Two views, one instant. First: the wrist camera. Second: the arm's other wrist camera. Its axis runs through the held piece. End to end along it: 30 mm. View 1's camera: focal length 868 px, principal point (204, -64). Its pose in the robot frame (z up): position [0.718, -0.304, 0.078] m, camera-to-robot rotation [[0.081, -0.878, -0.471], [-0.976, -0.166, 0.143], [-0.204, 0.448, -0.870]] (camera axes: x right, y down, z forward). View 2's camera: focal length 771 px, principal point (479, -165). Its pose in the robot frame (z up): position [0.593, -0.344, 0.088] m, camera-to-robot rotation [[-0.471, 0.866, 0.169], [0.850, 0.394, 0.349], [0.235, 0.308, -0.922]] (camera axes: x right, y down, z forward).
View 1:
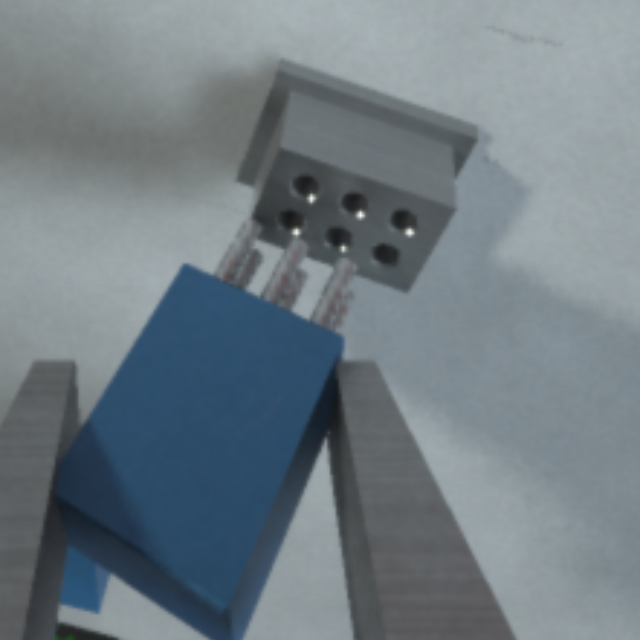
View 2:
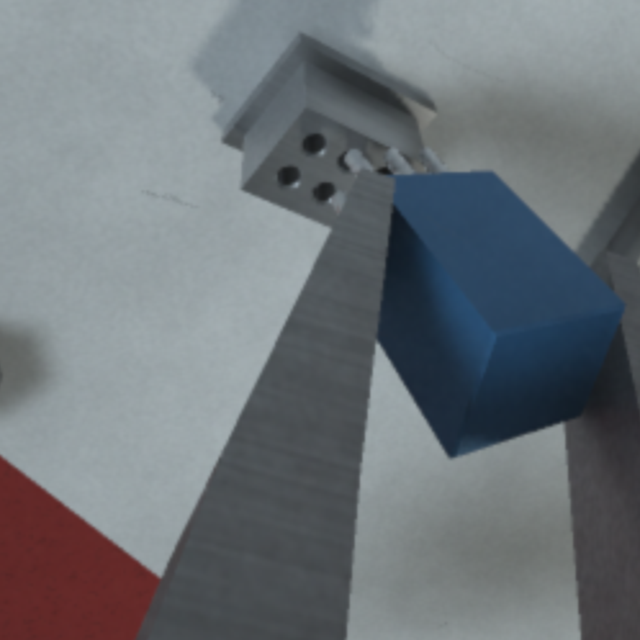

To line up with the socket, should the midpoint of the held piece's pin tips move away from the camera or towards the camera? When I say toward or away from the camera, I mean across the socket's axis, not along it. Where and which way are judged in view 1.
towards
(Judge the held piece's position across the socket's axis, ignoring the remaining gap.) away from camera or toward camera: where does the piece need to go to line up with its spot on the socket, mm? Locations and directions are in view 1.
toward camera, 3.5 mm
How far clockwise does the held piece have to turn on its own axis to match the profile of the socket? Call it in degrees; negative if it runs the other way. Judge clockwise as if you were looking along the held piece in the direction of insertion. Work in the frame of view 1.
16
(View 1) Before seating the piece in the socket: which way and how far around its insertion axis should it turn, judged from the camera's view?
clockwise 16°
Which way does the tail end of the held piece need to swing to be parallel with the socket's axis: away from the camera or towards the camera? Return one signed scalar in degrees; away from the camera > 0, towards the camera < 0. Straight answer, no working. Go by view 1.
-11
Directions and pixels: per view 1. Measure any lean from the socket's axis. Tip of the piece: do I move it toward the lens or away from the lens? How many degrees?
Away from the lens, 11°
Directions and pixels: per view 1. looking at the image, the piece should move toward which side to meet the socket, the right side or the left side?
the right side
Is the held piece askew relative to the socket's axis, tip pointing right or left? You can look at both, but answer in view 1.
right
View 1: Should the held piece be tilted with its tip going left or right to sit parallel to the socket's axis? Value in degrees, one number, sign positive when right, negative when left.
-17
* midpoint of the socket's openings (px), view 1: (345, 222)
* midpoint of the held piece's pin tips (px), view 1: (299, 259)
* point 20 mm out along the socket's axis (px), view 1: (330, 403)
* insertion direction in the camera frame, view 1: [0.20, -0.45, 0.87]
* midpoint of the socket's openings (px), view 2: (337, 177)
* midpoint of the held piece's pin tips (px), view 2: (383, 175)
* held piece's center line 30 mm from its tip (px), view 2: (542, 374)
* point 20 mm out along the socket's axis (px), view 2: (350, 327)
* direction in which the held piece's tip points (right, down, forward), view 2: [-0.56, -0.22, 0.80]
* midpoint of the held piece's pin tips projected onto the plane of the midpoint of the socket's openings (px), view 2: (381, 161)
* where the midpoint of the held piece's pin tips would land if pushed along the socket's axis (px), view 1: (302, 240)
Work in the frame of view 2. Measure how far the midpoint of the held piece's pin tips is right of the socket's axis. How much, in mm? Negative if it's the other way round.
5.4
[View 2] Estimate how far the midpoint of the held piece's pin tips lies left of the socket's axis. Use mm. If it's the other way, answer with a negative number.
-5.4
